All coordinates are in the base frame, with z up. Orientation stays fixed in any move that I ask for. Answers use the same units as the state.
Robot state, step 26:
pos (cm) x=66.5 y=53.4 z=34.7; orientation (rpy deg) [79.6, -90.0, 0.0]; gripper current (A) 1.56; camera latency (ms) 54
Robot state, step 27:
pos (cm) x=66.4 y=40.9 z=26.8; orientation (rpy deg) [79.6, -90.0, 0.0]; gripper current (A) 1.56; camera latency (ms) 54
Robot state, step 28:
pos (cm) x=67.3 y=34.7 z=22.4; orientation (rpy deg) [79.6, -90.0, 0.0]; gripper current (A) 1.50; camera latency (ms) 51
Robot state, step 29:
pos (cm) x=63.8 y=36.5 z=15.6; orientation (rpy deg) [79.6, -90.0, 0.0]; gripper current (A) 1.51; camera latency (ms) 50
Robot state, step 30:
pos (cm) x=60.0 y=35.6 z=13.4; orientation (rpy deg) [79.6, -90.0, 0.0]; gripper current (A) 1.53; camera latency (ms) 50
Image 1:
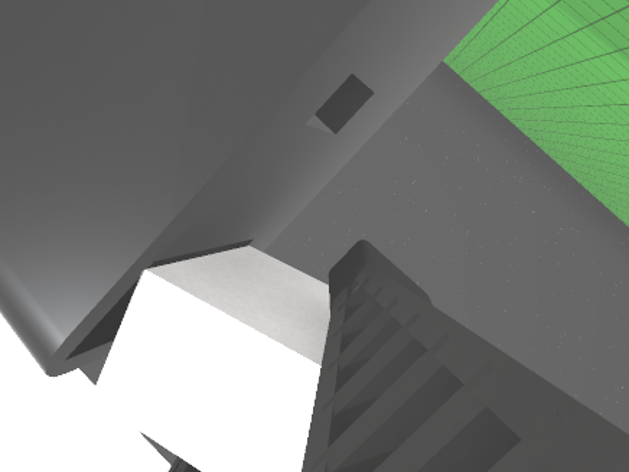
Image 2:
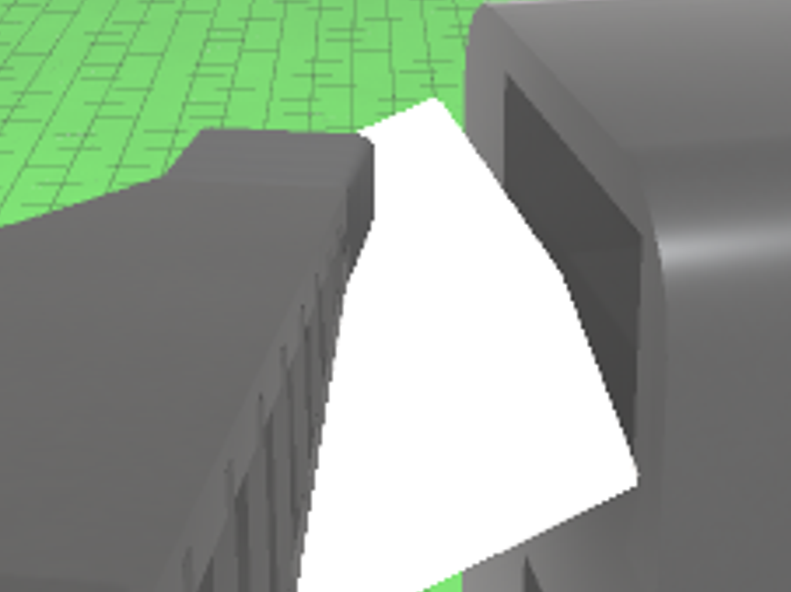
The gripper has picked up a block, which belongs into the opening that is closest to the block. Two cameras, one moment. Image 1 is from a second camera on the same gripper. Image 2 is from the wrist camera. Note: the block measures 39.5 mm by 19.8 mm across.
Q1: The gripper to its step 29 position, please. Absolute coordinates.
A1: x=63.8 y=36.5 z=15.6
